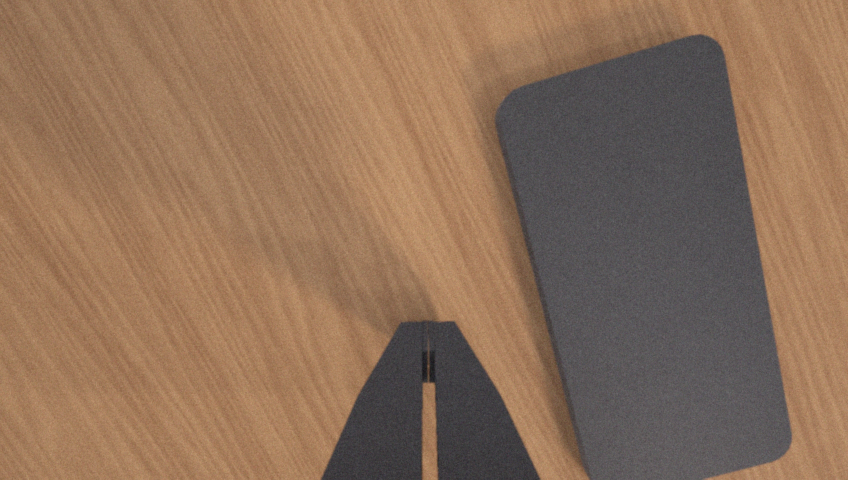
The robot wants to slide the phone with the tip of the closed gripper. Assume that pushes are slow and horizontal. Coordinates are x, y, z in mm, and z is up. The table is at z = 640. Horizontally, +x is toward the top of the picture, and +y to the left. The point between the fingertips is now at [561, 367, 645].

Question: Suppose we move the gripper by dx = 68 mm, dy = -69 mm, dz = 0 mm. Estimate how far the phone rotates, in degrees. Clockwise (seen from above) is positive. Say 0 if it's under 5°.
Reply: 31

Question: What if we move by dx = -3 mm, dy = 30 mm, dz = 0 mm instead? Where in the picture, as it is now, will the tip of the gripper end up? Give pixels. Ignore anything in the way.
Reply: [350, 342]
